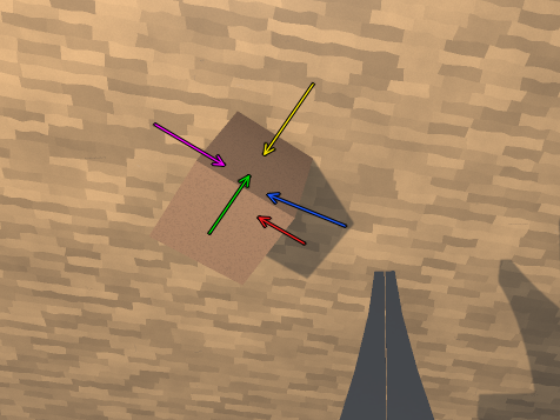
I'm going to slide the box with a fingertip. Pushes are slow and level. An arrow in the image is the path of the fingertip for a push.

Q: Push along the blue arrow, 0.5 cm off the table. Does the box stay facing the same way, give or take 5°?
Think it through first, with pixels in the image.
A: The push goes from [345, 226] to [268, 194].
In the image, it goes mostly left.
The center of mass is at [239, 193]. Projected to the push's height, it's at [253, 169].
The push's line passes below the center of mass.
Pushing left, below the center of mass, turns it clockwise.
Answer: No
